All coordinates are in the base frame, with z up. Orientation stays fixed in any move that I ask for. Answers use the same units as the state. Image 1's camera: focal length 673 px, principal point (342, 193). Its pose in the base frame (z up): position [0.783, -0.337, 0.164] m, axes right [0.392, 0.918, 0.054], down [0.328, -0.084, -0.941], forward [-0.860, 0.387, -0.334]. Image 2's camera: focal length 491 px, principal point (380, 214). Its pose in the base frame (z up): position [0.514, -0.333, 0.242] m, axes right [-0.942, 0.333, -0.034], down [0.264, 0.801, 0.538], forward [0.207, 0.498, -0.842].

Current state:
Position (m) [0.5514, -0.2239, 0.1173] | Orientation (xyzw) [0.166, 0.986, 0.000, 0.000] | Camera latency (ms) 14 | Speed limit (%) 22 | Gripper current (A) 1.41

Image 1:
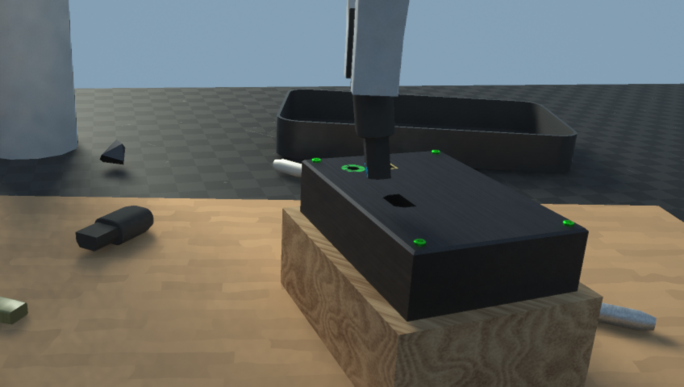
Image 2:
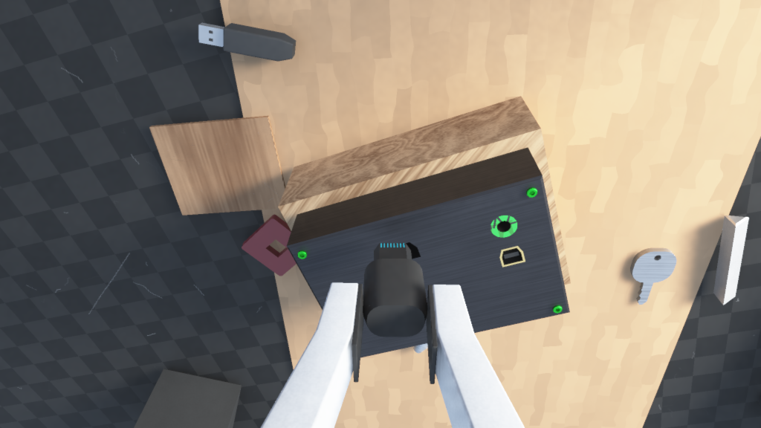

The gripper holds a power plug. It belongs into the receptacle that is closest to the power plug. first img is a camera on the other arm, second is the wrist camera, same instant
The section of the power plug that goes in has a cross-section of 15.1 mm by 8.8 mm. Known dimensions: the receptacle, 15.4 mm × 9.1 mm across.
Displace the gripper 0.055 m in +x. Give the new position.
[0.6064, -0.2239, 0.1173]
